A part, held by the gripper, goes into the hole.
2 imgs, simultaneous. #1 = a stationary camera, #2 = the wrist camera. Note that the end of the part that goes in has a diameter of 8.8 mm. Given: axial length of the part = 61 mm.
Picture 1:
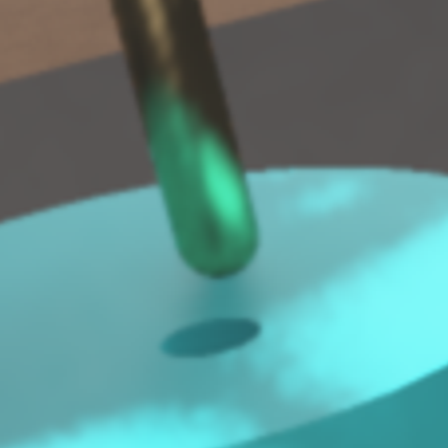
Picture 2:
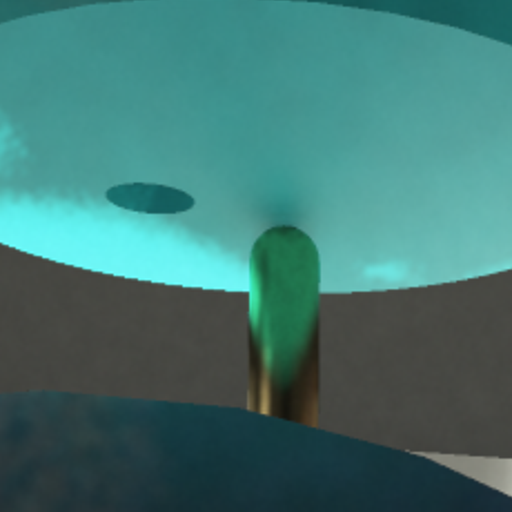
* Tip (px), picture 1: [227, 274]
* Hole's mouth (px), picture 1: [210, 337]
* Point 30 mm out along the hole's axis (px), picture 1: [150, 42]
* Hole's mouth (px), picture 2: [150, 199]
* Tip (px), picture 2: [285, 228]
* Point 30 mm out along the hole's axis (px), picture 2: [149, 461]
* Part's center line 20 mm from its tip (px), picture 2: [283, 386]
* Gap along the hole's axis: 0.2 mm
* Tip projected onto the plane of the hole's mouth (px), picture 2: [285, 226]
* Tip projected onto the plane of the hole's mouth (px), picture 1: [227, 275]
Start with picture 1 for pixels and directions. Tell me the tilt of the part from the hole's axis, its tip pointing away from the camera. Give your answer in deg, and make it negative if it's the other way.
2
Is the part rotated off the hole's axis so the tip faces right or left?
Right
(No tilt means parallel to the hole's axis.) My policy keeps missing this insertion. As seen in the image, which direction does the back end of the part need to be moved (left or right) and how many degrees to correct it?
Right, 3 degrees
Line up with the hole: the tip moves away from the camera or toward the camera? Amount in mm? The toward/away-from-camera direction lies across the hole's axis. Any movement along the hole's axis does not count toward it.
Toward, 17.1 mm
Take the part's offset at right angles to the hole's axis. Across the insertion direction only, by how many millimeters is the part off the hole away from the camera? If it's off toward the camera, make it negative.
+17.1 mm
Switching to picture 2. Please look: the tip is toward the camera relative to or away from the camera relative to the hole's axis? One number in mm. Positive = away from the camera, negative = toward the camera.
6.9
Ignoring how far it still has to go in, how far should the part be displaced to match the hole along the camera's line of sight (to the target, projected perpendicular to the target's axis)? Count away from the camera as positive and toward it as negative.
-6.9 mm
